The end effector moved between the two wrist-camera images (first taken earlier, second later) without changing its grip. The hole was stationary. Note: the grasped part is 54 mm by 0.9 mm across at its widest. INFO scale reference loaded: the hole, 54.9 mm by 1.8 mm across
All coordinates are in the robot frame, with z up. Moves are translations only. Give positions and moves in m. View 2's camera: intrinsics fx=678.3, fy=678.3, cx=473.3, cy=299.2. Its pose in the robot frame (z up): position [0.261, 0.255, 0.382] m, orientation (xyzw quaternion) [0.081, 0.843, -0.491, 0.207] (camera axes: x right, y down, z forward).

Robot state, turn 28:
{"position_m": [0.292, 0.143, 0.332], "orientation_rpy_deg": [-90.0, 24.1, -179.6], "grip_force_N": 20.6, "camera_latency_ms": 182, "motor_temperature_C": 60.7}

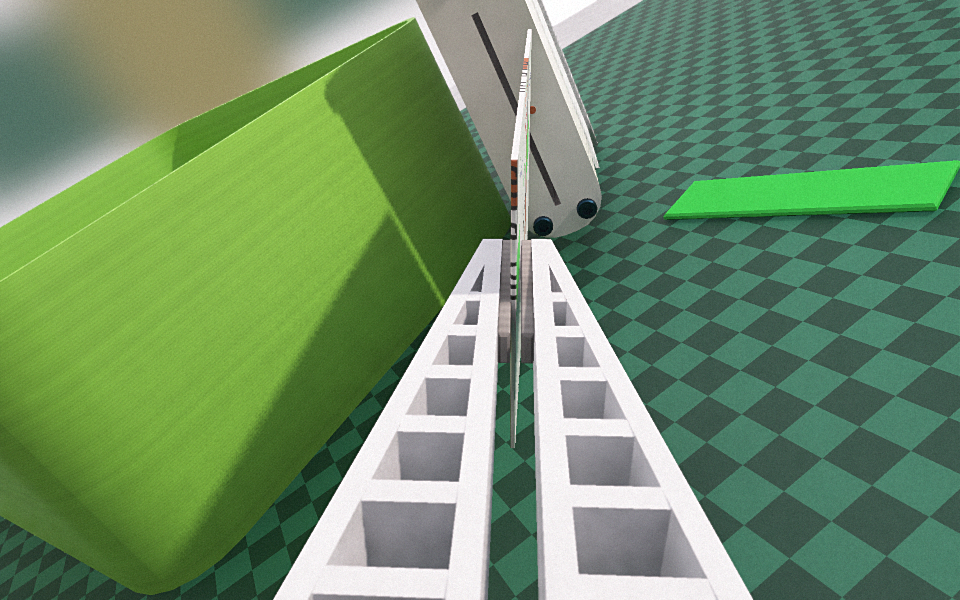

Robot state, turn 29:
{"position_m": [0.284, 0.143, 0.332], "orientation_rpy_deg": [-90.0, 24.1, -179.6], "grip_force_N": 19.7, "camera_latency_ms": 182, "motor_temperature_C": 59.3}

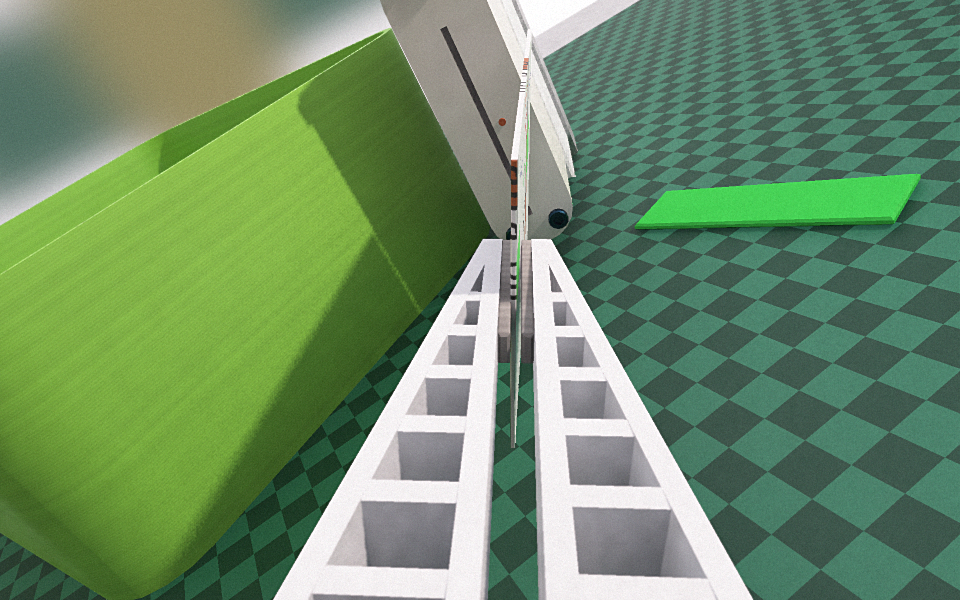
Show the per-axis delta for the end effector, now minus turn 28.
[-0.008, 0.000, 0.000]
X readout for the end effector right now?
0.284
